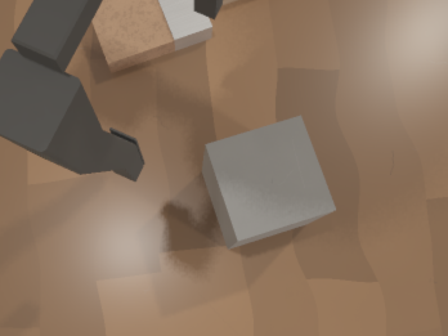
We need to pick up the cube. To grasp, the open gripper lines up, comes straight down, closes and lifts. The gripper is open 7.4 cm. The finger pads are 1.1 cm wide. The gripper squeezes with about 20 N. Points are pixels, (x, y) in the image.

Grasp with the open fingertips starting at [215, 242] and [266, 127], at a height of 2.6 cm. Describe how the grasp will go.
It slips out as the fingers close.
